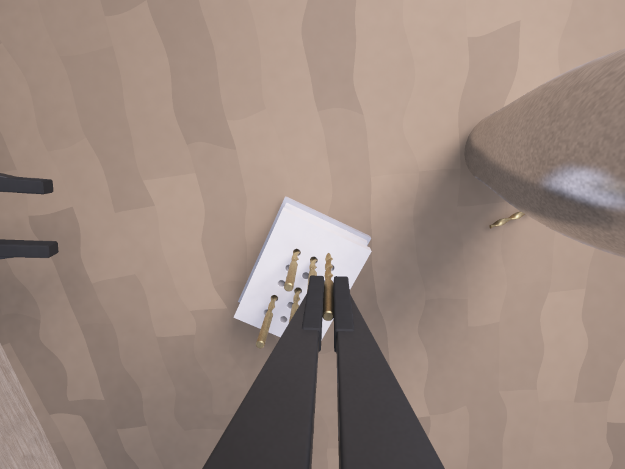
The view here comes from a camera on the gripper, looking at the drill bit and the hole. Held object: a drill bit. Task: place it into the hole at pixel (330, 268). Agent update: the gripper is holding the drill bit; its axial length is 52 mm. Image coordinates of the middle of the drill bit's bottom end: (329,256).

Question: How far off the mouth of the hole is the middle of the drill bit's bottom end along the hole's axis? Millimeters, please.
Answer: 9.0 mm
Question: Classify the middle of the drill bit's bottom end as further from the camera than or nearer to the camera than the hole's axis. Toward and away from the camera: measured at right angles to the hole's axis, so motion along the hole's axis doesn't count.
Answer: Nearer
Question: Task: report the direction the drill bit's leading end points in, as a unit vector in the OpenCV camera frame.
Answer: [0.06, -0.29, 0.95]
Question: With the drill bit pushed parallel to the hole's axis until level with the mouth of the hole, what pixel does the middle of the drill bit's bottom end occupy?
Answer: (328,249)
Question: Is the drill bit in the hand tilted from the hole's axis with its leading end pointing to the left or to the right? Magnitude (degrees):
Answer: Right, 1.8°
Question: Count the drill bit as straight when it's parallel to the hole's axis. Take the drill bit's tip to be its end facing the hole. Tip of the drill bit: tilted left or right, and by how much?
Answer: Right by 1.8°
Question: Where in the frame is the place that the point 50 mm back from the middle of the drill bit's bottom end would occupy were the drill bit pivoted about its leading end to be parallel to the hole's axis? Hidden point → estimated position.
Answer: (332,311)
